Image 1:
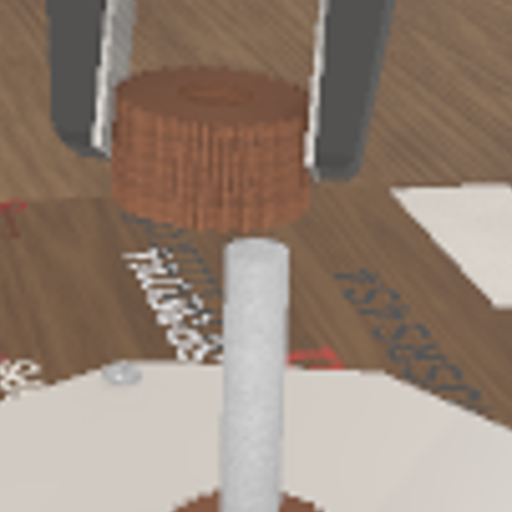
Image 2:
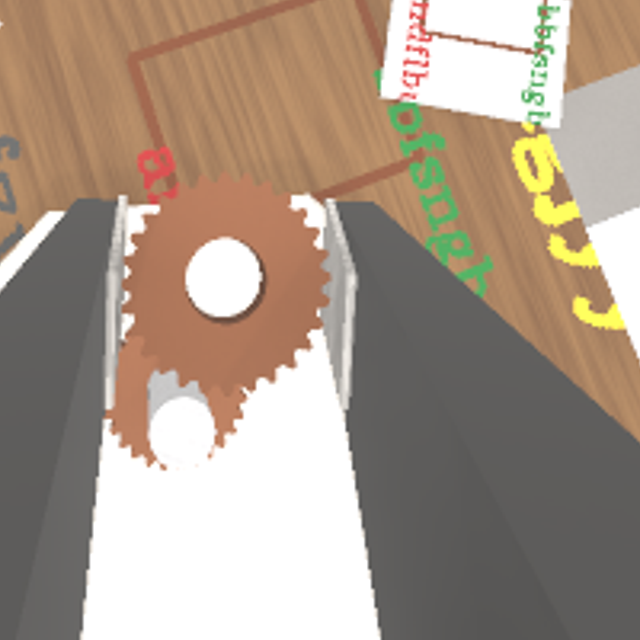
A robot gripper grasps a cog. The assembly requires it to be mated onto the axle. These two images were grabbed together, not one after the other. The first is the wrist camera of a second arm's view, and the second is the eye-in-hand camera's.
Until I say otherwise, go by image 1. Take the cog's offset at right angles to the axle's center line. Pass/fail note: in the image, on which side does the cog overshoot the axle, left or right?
Left
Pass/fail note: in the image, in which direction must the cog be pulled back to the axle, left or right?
Right
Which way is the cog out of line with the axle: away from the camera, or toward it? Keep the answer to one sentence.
It is out of line toward the camera.
